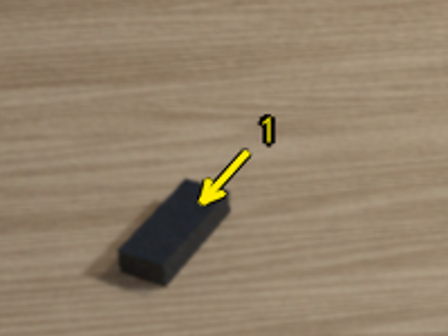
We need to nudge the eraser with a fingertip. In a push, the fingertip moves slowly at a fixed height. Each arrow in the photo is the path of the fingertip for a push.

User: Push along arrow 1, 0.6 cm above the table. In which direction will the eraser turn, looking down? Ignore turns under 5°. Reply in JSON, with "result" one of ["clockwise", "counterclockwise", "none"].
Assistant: {"result": "none"}
